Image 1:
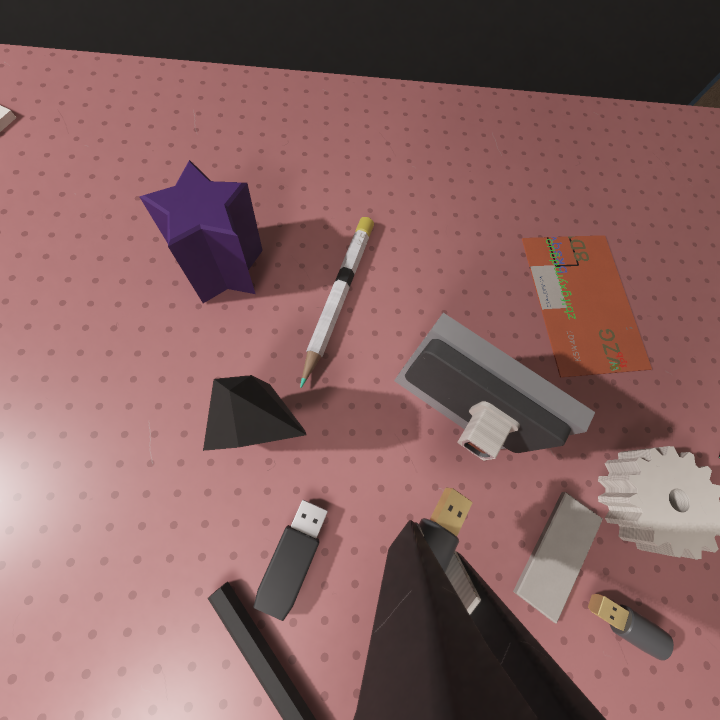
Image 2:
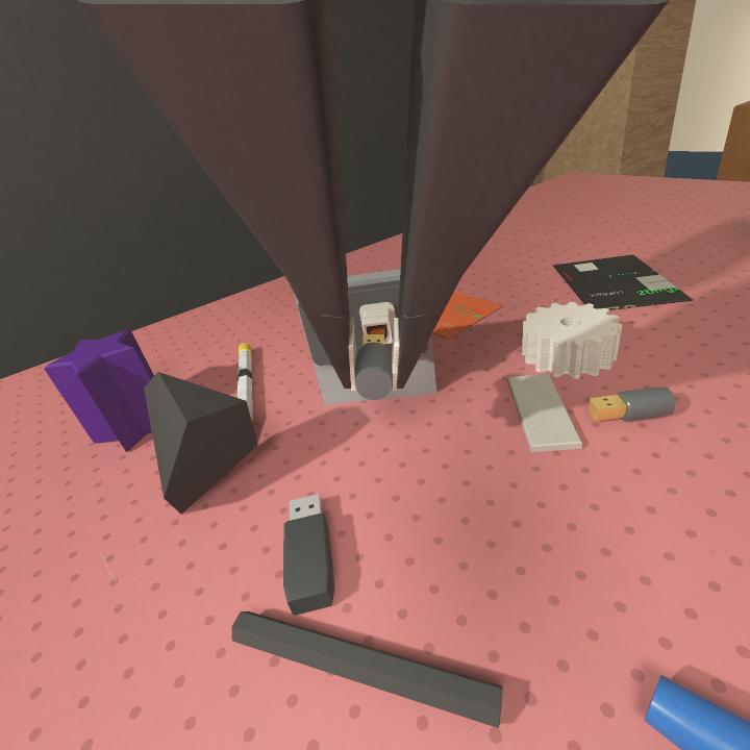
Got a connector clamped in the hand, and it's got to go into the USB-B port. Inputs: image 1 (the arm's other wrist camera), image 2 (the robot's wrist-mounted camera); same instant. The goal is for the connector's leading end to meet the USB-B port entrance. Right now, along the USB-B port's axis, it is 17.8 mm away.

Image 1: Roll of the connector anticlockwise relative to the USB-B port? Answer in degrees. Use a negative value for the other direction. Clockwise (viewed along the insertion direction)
-9
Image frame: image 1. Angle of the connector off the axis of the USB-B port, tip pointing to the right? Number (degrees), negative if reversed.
-3
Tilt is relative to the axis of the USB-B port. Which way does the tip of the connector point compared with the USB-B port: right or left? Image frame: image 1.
Left
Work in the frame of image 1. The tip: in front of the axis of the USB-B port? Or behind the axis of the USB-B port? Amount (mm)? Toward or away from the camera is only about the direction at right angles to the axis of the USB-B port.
5.6 mm in front
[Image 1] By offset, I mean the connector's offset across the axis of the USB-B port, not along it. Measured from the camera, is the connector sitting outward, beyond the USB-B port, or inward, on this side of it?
Inward
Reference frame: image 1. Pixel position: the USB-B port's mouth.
[475, 450]
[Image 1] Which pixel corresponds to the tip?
[457, 494]
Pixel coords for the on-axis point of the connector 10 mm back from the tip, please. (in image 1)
[443, 522]
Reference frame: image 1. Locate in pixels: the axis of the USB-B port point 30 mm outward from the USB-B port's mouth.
[433, 526]
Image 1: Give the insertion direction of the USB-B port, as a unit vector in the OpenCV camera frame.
[0.56, -0.77, 0.31]
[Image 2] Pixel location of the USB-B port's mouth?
[377, 333]
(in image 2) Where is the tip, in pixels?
[373, 342]
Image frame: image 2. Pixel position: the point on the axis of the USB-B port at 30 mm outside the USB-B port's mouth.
[375, 372]
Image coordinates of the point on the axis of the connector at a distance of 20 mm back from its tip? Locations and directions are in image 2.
[373, 368]
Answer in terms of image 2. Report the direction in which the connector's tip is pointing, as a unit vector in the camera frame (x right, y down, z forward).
[0.00, -0.51, 0.86]
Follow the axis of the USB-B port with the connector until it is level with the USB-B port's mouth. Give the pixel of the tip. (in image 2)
[375, 321]
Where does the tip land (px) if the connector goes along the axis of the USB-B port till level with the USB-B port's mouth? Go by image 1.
[482, 448]
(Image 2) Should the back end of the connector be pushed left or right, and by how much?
Left, 2°
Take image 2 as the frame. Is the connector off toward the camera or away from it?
toward
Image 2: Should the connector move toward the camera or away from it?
away
